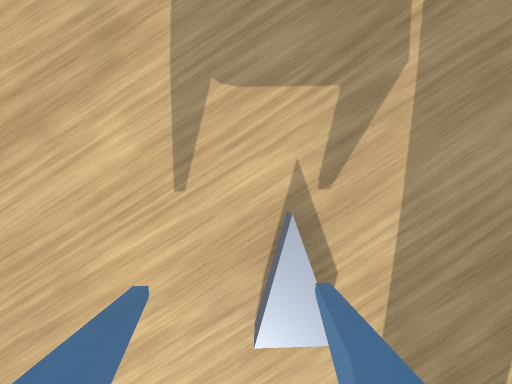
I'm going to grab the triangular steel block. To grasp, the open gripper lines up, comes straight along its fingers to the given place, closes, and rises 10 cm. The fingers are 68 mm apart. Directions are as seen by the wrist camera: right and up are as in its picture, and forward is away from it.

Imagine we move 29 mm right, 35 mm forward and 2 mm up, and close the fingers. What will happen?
It's held firmly, and lifts cleanly.
